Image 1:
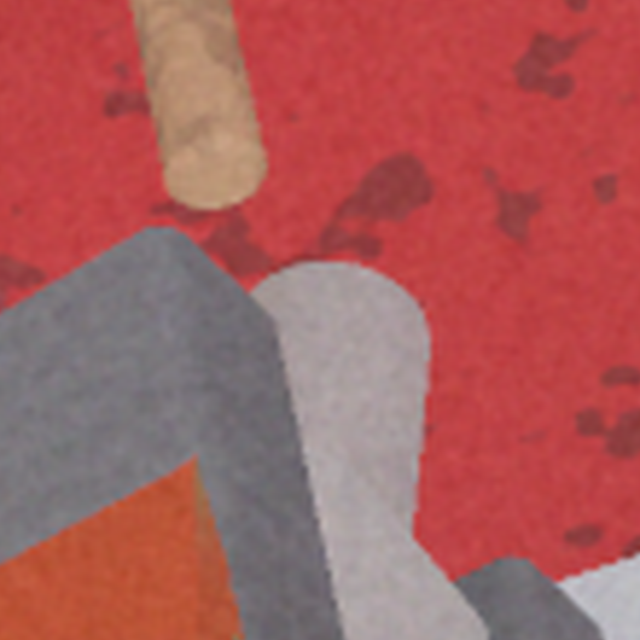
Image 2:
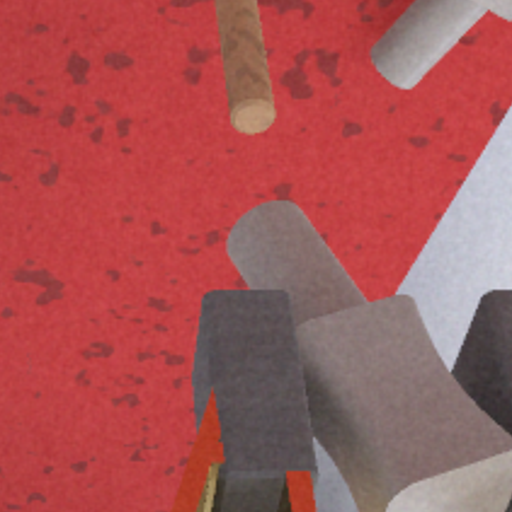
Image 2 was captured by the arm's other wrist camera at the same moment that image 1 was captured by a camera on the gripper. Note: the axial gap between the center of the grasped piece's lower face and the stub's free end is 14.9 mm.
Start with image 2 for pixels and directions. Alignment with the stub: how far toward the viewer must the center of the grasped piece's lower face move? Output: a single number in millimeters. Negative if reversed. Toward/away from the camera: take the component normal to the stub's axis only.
4.3

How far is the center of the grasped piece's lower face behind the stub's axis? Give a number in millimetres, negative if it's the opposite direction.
4.3

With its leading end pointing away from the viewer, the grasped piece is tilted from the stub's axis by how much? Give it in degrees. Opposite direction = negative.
1

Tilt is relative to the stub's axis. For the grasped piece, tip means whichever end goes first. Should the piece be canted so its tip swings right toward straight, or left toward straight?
Right

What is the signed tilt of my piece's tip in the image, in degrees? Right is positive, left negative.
-19°

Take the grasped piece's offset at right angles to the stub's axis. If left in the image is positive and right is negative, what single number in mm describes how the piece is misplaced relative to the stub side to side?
+0.6 mm

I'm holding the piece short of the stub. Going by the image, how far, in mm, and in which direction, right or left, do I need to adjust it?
0.6 mm, right
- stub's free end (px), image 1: [217, 180]
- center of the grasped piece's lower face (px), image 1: [329, 340]
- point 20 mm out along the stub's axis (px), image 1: [276, 460]
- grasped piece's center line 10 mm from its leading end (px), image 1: [313, 461]
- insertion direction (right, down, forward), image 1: [-0.06, -0.80, 0.60]
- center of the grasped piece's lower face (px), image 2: [264, 232]
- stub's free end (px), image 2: [253, 119]
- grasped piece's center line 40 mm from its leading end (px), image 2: [437, 486]
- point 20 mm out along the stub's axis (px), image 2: [271, 238]
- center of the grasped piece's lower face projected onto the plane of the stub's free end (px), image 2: [252, 146]
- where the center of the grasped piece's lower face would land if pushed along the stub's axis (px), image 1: [282, 135]

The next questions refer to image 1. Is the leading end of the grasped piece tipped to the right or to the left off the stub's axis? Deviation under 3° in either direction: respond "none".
right

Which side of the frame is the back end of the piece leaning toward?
Left

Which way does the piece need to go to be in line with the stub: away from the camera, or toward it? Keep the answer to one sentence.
It needs to go away from the camera.

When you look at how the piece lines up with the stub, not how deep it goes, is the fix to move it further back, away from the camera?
Yes
